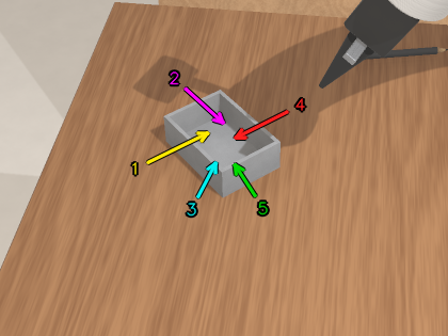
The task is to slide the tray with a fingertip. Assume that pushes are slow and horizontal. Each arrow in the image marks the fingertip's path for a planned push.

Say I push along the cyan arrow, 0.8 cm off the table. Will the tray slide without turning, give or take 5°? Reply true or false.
false
